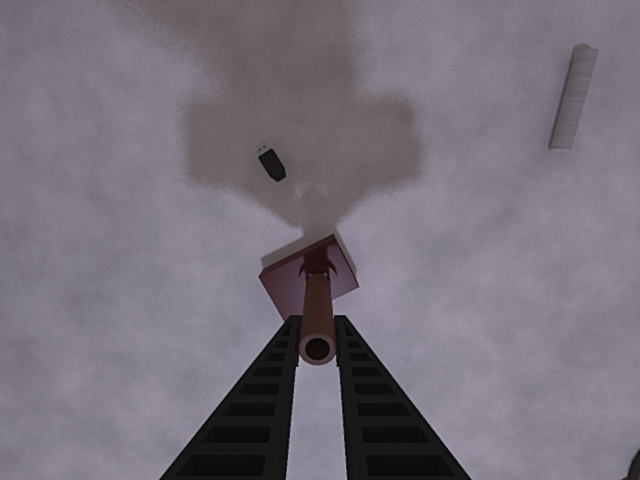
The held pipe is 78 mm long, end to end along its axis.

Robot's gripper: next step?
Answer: It's lined up and straight, so guide it straight in.

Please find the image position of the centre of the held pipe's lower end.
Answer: [318, 285]

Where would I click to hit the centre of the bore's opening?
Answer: [318, 282]

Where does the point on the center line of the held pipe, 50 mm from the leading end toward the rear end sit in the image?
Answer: [317, 319]

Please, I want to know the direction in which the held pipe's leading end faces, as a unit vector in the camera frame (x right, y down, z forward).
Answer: [0.00, -0.21, 0.98]

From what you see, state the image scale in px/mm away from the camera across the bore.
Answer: 1.4

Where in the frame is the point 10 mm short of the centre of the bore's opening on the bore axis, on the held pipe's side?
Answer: [318, 287]

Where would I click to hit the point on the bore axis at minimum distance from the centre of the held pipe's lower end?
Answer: [318, 285]

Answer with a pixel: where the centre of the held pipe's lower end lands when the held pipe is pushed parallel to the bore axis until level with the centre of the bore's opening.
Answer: [318, 282]

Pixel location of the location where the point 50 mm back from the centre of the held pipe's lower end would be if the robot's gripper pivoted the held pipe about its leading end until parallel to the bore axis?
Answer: [317, 319]
